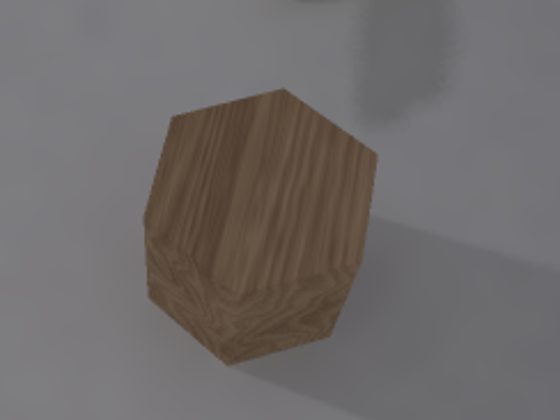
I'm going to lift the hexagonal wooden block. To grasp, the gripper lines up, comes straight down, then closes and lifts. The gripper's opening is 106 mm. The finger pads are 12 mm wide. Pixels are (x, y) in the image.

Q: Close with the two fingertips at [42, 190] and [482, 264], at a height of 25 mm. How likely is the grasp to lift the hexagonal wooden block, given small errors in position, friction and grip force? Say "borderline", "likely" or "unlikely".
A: likely
